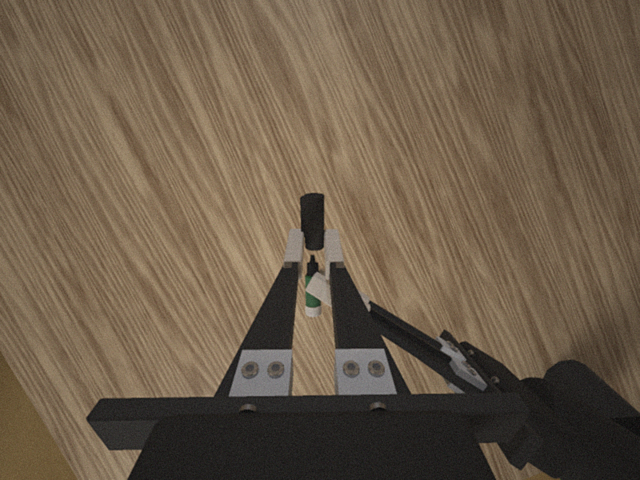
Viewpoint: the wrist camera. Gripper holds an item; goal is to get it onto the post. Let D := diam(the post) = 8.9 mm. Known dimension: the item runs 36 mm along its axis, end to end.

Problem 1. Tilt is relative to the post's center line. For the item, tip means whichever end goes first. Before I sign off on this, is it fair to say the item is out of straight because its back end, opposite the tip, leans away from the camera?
No
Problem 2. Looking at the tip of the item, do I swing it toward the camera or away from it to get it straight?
Toward
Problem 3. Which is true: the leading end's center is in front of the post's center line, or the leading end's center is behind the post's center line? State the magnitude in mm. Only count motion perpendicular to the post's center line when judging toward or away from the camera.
Hard to tell from this view: probably between 10.0 mm in front and 5.0 mm behind. A closer look or another angle would help.
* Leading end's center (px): (314, 247)
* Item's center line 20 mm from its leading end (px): (314, 219)
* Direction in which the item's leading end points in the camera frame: [0.00, 0.91, 0.42]
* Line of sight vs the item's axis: 65°
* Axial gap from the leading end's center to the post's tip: 5.7 mm
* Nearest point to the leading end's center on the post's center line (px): (312, 247)
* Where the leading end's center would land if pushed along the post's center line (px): (314, 255)
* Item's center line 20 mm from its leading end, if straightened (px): (314, 217)
